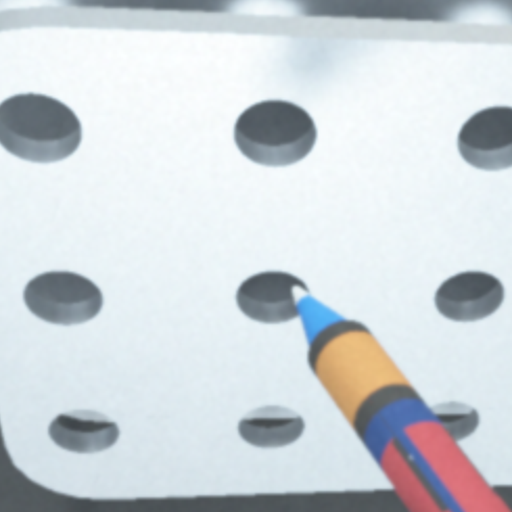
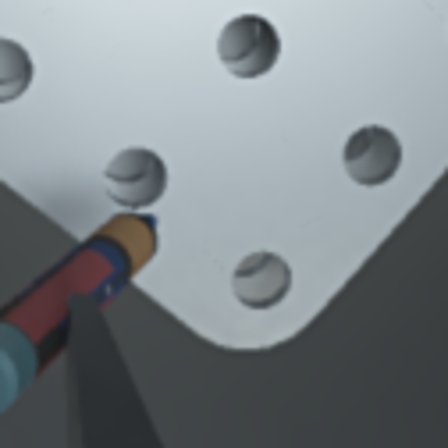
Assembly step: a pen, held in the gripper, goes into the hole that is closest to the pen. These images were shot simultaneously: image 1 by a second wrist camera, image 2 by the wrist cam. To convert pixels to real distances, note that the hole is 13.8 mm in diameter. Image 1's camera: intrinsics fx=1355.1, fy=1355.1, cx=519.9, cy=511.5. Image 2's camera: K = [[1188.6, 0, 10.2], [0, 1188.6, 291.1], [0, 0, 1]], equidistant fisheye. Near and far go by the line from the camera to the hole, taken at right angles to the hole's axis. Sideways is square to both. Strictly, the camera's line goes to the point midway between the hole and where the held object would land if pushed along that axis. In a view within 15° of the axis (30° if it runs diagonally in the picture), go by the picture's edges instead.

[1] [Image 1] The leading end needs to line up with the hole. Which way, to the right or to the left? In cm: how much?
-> Left, 0.09 cm

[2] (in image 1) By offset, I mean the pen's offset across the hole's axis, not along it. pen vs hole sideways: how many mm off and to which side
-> 0.9 mm, right

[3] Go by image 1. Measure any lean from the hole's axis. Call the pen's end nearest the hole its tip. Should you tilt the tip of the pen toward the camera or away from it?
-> toward

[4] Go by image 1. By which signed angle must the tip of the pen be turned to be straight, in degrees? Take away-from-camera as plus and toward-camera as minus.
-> -10.9°

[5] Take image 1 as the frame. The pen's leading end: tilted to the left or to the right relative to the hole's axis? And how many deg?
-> Left, 18.6°

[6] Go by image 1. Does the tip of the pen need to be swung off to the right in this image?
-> Yes.

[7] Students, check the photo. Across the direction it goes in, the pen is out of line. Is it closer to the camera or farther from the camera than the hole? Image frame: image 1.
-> Farther

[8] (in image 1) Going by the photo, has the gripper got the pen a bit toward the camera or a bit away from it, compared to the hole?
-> A bit away from the camera, 1.5 mm.
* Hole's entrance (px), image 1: [275, 134]
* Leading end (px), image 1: [295, 289]
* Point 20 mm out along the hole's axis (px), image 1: [282, 216]
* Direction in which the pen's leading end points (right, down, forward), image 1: [-0.48, -0.61, 0.63]
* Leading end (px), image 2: [155, 216]
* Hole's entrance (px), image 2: [136, 178]
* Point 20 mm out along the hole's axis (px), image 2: [146, 203]
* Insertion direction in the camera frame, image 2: [0.00, -0.34, 0.94]
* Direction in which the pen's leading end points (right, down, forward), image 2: [0.37, -0.29, 0.88]
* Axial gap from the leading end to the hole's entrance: 3.46 cm
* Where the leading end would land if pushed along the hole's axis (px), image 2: [136, 170]
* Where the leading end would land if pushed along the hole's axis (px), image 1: [281, 141]
